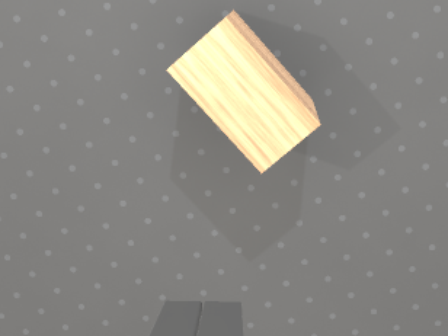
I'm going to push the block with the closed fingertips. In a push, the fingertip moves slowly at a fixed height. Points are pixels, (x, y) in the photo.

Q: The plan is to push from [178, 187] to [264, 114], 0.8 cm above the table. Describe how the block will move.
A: It slides, and turns counterclockwise by about 45° (seen from above).
